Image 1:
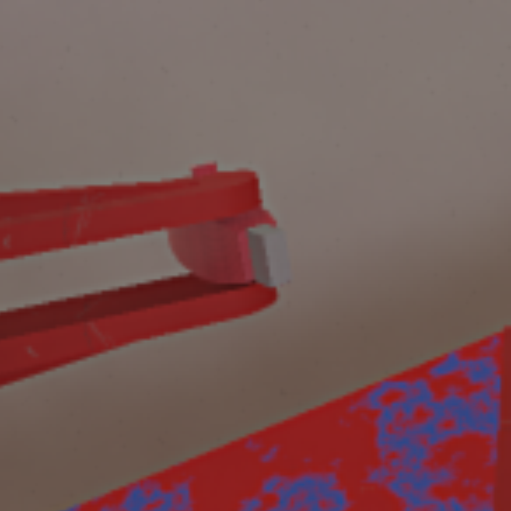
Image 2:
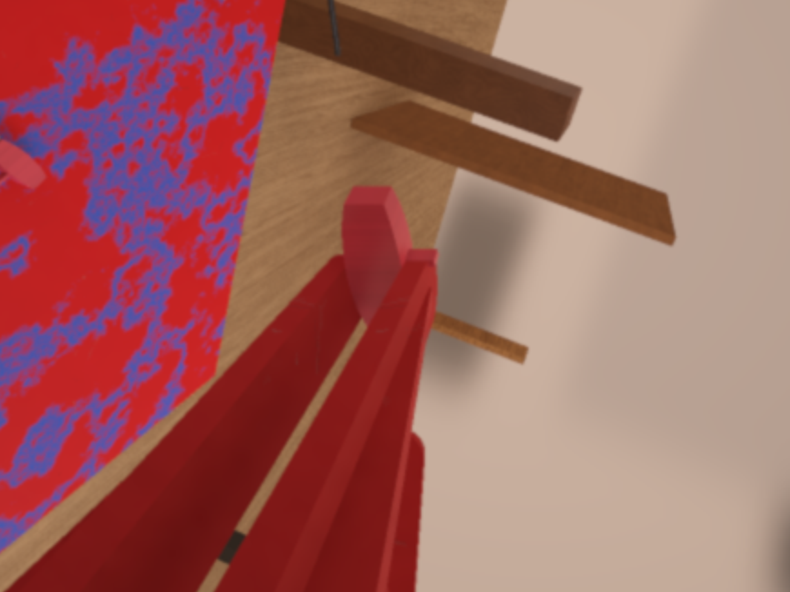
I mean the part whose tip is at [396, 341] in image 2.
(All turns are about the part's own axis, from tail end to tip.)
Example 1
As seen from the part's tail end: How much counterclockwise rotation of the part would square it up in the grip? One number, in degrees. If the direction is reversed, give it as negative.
0

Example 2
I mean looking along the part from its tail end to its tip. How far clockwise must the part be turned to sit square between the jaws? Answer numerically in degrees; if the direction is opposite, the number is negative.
0
